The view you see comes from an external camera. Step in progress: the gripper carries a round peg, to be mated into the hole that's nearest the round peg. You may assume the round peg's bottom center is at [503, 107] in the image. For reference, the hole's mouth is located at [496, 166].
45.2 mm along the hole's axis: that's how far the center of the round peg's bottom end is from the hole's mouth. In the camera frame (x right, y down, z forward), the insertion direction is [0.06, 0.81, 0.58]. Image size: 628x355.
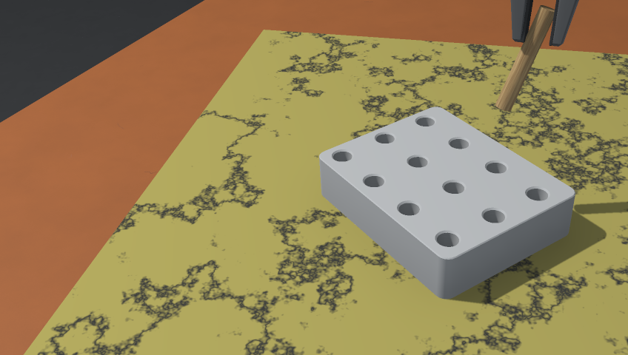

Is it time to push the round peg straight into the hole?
No. Swing the round peg's top 18° left and 12° towards the camera, pivoting on its bottom. Then slide it straight in.
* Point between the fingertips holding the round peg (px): [537, 43]
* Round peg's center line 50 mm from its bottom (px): [536, 34]
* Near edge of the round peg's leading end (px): [503, 110]
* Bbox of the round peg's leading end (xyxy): [495, 103, 510, 111]
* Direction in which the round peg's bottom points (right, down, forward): [-0.30, 0.84, 0.45]
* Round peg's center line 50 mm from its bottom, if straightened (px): [510, 34]
